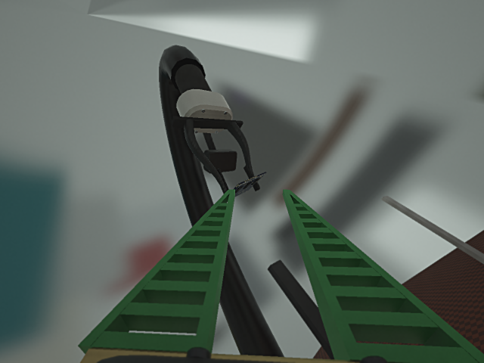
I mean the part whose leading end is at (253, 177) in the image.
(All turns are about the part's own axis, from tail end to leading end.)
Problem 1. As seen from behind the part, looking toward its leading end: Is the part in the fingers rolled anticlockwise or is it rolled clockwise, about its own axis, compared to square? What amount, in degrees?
clockwise, 9.9 deg
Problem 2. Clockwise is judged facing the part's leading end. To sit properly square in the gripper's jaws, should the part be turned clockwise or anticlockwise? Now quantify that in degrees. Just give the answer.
clockwise, 9.9 deg
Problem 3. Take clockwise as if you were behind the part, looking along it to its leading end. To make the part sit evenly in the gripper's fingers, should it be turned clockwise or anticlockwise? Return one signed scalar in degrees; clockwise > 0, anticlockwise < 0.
-9.9
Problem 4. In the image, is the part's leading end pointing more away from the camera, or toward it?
toward
